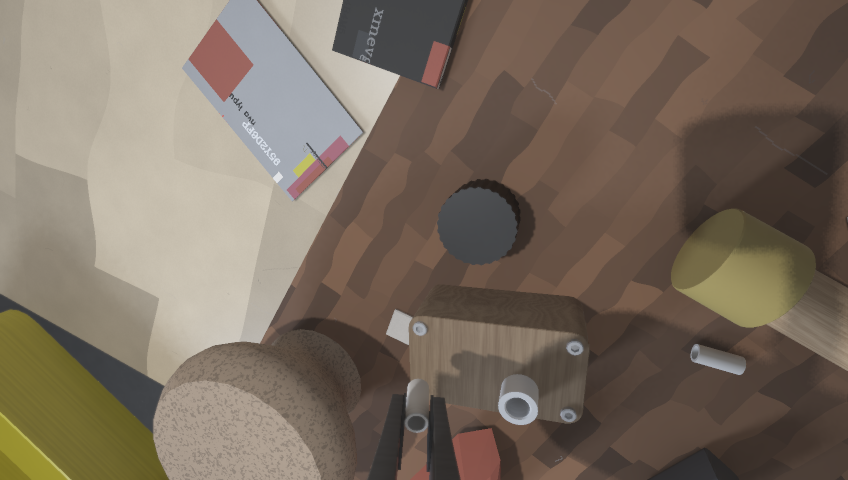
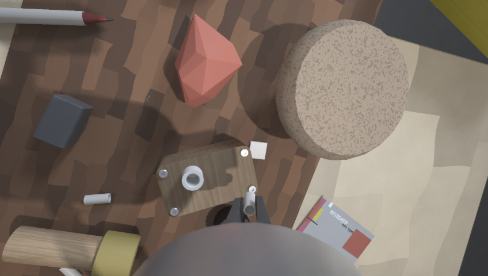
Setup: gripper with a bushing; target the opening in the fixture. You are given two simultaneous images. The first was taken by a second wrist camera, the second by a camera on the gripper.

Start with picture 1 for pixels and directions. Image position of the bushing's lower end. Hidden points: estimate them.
(418, 387)

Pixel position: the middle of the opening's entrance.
(517, 408)

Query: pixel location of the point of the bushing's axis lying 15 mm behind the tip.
(416, 416)

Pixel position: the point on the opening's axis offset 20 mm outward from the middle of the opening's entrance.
(513, 446)

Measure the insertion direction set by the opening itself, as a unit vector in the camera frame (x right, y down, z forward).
[0.27, -0.29, 0.92]

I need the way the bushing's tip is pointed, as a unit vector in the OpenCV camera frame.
[0.02, -0.30, 0.95]

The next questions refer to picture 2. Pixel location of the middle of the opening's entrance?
(192, 180)

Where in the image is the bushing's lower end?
(249, 196)

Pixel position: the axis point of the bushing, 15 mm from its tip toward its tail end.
(249, 207)

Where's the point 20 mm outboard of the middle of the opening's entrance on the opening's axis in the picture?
(193, 190)

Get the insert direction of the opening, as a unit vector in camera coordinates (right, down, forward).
[-0.22, -0.16, 0.96]

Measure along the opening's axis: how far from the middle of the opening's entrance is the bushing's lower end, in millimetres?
17.9 mm

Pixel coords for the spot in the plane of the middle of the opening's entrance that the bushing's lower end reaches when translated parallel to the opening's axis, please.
(244, 187)

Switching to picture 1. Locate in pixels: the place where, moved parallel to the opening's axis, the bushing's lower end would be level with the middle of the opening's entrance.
(431, 360)

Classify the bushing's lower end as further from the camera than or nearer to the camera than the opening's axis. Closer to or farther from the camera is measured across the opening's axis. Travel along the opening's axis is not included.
nearer

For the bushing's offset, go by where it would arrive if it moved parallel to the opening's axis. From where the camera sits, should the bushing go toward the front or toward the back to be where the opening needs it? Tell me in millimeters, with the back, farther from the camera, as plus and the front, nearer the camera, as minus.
+8.5 mm

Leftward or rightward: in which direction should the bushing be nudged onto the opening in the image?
Rightward

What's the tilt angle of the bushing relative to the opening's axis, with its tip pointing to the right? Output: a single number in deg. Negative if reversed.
-14

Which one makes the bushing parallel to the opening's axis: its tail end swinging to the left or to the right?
left

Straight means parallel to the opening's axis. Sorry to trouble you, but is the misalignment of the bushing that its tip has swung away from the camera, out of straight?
Yes

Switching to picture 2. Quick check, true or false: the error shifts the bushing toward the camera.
False

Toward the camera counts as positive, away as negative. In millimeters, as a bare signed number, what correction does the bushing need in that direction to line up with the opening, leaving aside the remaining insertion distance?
19.4
